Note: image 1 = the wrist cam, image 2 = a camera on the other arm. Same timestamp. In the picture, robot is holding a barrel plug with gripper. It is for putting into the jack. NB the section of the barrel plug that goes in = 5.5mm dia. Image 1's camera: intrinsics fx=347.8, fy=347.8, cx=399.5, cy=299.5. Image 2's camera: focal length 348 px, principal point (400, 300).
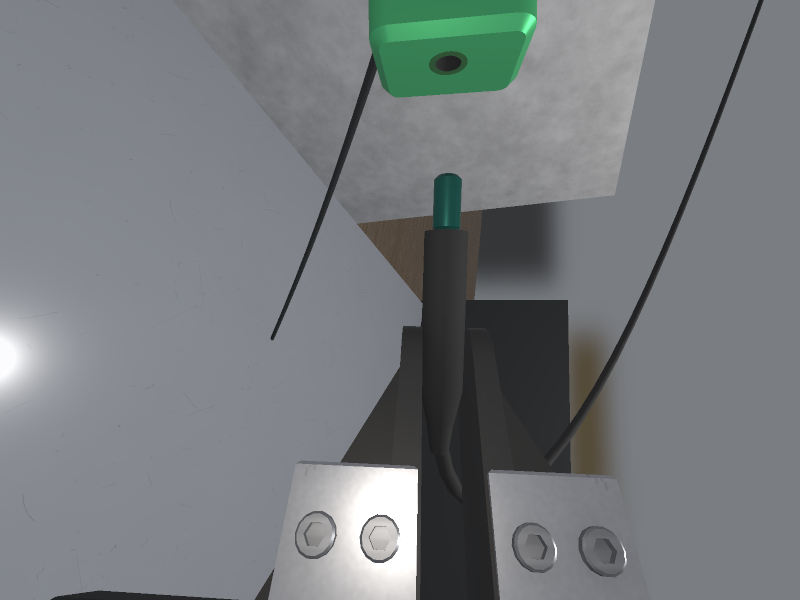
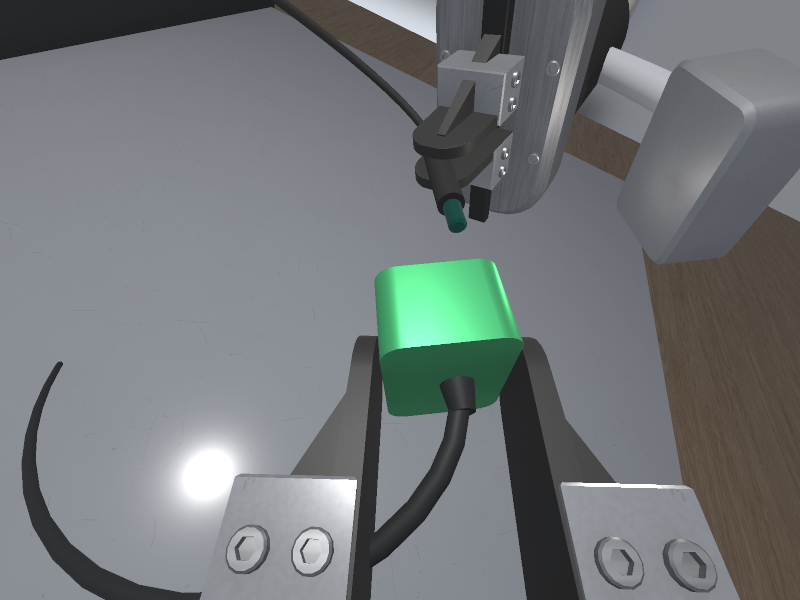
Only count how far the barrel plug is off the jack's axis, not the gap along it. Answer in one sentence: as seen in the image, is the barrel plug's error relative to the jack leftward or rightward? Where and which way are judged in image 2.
Its error is rightward.

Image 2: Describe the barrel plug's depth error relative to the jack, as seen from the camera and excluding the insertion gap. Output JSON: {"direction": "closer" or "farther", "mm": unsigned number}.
{"direction": "farther", "mm": 2.9}

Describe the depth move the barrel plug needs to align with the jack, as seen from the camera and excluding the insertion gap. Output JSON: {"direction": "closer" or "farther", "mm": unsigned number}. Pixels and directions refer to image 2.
{"direction": "closer", "mm": 2.9}

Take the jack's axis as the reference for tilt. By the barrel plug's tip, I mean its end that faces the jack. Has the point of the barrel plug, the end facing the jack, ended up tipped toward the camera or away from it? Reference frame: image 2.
Toward the camera

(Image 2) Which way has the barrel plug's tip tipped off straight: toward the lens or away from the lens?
Toward the lens, by 2°.

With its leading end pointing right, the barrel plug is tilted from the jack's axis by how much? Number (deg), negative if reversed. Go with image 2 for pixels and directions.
0

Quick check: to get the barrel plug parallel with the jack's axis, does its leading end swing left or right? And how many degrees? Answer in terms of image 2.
0°
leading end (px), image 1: (448, 175)
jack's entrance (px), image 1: (448, 63)
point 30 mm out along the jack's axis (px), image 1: (449, 201)
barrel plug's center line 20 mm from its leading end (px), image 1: (444, 277)
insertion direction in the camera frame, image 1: [-0.02, -1.00, -0.06]
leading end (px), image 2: (458, 227)
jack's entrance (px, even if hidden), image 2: (440, 304)
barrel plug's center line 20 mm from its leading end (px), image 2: (446, 188)
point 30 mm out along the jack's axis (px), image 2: (423, 222)
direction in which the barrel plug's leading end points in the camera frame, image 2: [0.09, 0.77, -0.63]
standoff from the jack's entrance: 2.70 cm
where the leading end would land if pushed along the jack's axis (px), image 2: (480, 302)
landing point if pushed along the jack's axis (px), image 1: (447, 33)

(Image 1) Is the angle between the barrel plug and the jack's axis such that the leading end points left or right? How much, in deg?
2° right

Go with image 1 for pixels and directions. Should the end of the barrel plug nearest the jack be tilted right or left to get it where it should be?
left
